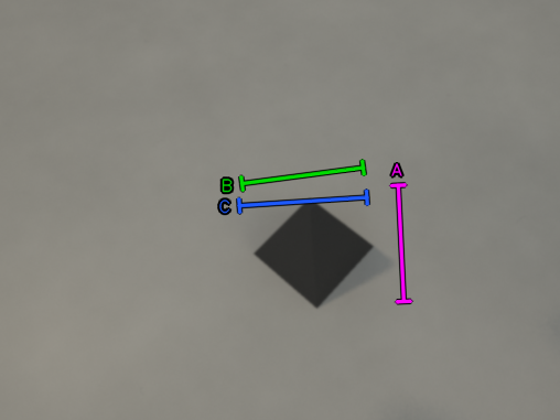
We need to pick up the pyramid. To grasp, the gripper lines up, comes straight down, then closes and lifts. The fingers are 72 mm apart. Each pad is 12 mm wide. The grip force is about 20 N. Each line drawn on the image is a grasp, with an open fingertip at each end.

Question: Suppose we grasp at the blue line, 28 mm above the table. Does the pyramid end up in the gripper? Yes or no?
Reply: No
